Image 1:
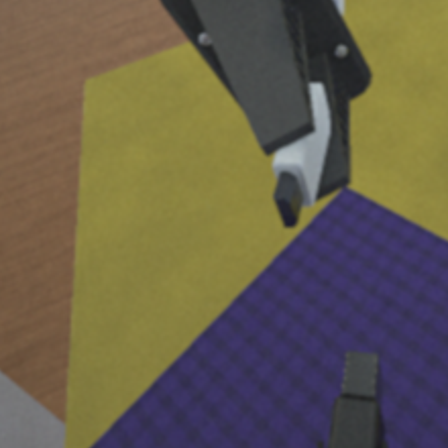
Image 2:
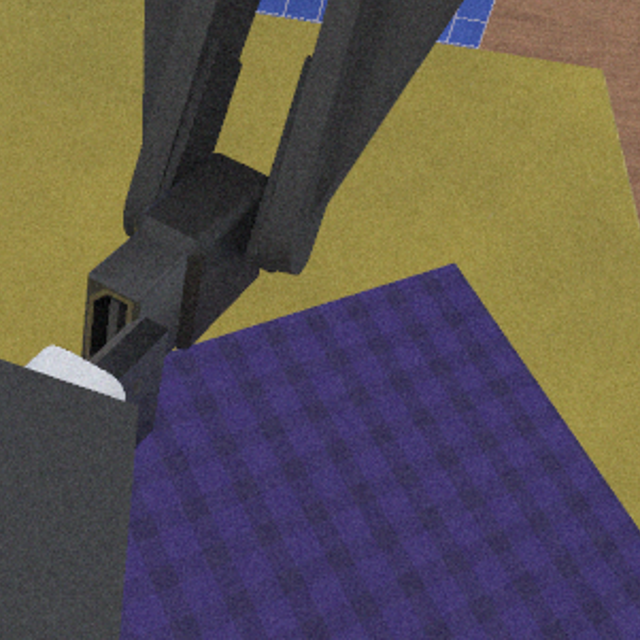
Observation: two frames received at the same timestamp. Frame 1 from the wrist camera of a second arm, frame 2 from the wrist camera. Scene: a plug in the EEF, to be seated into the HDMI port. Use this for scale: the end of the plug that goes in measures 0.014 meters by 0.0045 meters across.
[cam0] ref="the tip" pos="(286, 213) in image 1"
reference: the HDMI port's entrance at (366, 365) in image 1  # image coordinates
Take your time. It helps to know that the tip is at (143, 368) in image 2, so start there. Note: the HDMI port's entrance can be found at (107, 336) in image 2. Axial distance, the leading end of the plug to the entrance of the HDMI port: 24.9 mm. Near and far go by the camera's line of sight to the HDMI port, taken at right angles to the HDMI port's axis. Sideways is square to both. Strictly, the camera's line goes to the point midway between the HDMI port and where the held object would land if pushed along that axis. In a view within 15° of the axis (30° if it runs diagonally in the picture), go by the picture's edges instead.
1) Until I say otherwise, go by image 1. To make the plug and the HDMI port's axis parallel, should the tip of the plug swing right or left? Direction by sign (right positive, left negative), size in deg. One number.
0

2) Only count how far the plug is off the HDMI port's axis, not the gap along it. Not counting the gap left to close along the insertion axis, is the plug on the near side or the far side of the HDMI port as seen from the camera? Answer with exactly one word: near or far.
near

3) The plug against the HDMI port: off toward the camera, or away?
toward the camera

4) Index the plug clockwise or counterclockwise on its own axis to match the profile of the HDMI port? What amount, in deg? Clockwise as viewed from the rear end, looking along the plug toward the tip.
1 degree counterclockwise

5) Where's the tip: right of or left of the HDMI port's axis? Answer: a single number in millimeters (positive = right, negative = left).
-28.1

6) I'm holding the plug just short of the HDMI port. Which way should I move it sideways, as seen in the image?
Right.
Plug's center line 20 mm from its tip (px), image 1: (301, 157)
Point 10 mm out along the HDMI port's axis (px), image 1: (370, 328)
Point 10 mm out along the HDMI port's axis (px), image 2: (53, 386)
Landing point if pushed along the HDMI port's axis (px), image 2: (281, 229)
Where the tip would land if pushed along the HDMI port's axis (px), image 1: (262, 302)

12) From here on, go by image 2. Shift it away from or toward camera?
Away
